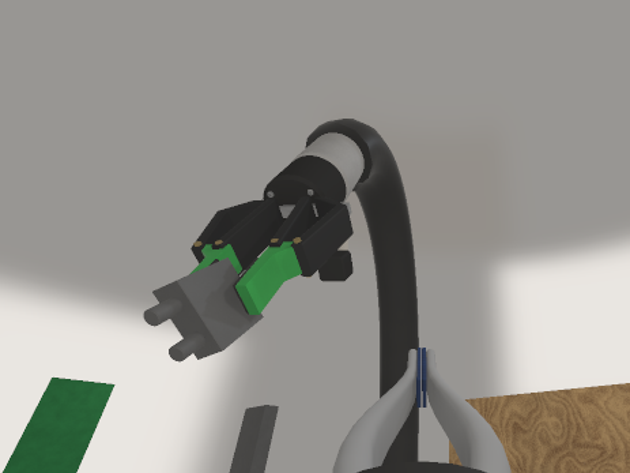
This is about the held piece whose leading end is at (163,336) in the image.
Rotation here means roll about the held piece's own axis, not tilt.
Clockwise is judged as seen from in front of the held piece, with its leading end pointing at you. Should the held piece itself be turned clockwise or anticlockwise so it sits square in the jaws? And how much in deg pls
Clockwise, 20°

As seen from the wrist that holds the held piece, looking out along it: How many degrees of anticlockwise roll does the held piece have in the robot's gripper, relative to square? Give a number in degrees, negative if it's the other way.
-20

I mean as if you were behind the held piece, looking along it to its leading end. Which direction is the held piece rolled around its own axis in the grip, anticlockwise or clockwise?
Clockwise

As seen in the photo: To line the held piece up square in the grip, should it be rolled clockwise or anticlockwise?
Clockwise
